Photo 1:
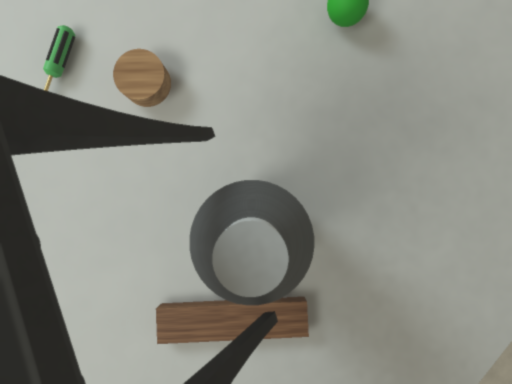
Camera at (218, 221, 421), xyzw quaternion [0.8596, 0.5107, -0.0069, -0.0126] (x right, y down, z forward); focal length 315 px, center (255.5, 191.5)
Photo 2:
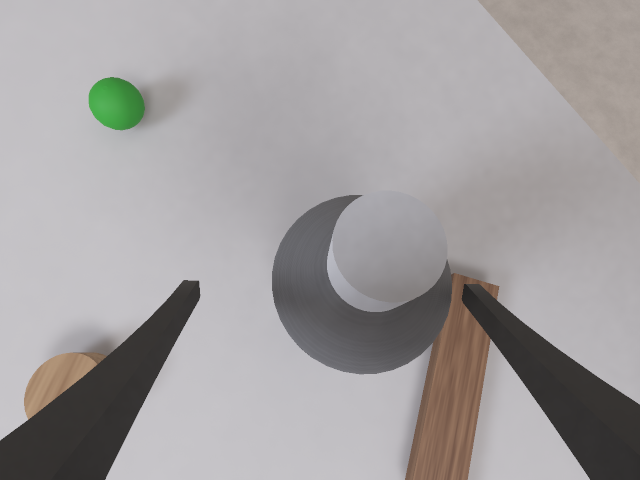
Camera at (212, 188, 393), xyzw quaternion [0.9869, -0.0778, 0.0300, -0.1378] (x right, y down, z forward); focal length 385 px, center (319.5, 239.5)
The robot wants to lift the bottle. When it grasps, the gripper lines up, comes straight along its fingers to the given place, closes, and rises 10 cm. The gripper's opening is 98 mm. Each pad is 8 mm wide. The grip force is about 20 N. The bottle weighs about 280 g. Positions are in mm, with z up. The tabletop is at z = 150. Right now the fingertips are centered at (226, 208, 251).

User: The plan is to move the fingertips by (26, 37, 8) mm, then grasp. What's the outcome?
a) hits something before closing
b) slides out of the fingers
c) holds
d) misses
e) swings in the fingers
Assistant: c

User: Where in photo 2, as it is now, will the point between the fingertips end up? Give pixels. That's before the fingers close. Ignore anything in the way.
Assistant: (385, 181)

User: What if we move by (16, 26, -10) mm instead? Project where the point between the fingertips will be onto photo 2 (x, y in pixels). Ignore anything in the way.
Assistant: (358, 226)

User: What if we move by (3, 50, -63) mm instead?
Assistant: (315, 218)
